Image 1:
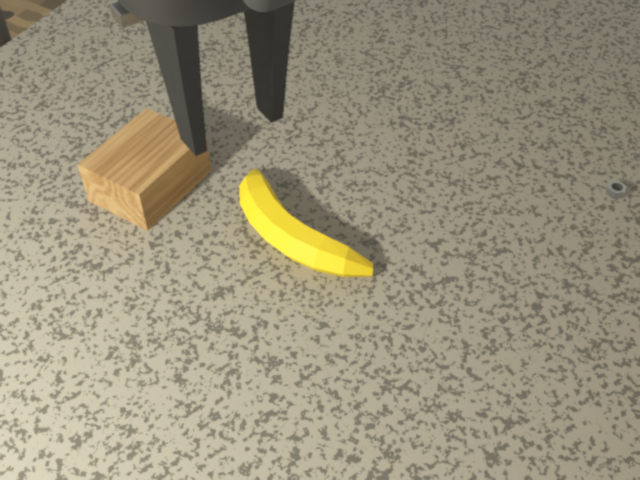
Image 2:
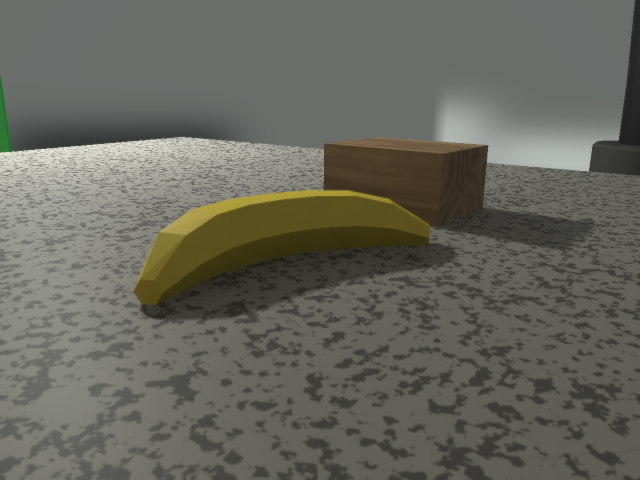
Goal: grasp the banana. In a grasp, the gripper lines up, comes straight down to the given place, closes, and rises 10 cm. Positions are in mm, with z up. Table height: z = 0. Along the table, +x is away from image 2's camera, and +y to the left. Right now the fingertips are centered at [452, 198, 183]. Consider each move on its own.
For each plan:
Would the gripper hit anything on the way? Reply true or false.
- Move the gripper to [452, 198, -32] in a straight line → true
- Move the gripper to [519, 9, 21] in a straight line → true
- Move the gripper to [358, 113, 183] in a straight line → false
